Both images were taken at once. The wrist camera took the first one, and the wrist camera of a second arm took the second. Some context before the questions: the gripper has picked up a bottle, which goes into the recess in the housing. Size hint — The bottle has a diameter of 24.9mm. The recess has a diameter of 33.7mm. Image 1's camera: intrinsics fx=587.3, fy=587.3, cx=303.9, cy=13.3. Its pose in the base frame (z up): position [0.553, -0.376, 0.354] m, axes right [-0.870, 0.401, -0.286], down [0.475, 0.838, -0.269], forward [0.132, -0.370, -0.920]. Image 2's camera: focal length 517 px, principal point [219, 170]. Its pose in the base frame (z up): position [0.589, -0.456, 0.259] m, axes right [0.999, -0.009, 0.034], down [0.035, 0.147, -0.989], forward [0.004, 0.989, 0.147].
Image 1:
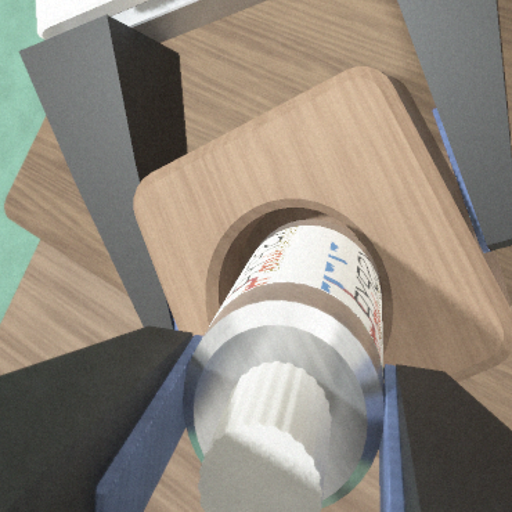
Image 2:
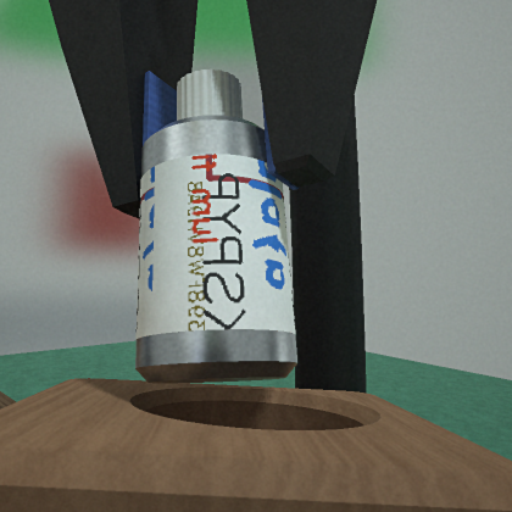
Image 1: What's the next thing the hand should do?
Swing the bottle's rear end 7° left and 5° up in the image, pivoting on its leading end. Move the bottle 4.5 mm left and 3.9 mm down in the image. Then push it straight in.
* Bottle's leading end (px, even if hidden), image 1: [313, 284]
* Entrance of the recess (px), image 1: [295, 299]
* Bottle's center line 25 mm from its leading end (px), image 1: [296, 350]
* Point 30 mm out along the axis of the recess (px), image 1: [241, 364]
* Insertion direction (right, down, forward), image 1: [0.25, 0.15, 0.96]
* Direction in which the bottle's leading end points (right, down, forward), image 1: [0.12, 0.07, 0.99]
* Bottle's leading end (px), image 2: [217, 380]
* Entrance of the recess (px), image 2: [253, 404]
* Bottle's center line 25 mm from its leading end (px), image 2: [212, 223]
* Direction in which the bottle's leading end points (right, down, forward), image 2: [0.03, 0.92, -0.40]
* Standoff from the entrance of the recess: 3.3 mm
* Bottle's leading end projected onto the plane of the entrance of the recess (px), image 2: [215, 403]
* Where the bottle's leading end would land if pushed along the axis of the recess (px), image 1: [317, 279]
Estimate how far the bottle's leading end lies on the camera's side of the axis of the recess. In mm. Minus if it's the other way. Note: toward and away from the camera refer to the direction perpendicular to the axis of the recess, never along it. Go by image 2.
1.8
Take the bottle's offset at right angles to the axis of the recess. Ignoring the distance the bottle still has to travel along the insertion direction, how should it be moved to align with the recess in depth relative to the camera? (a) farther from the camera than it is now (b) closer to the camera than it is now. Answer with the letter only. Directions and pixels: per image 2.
a
